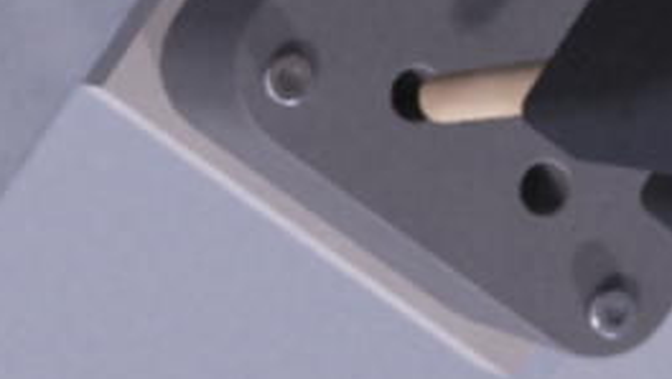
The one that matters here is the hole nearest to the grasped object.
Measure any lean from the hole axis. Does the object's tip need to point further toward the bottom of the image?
No

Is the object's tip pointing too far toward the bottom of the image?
Yes

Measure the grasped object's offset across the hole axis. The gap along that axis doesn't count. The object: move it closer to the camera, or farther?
Farther

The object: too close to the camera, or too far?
Too close

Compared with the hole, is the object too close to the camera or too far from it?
Too close

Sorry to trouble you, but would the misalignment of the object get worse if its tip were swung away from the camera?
No
